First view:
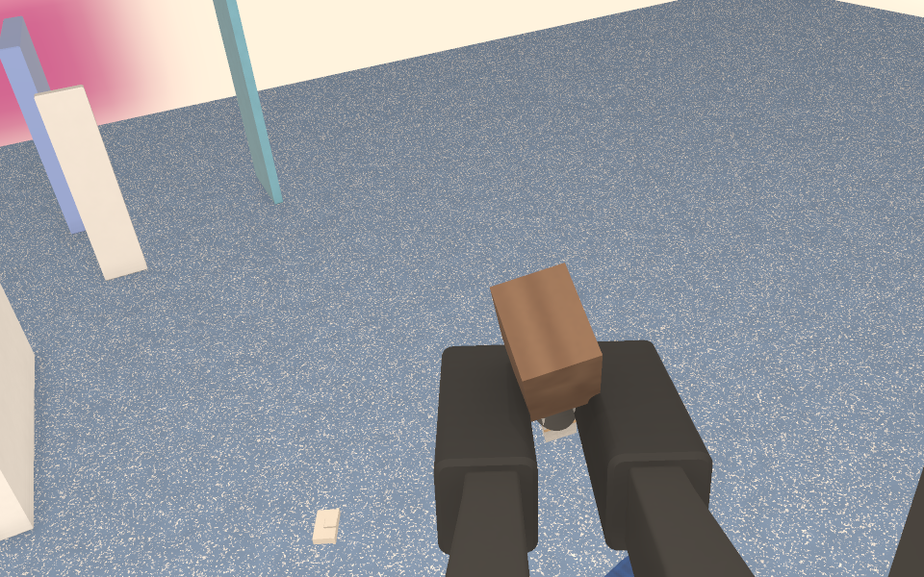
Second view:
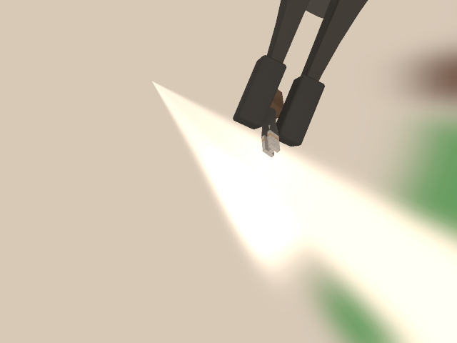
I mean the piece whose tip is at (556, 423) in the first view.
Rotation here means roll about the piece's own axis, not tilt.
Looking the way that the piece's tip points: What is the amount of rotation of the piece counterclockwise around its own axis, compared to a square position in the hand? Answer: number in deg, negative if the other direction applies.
15.0
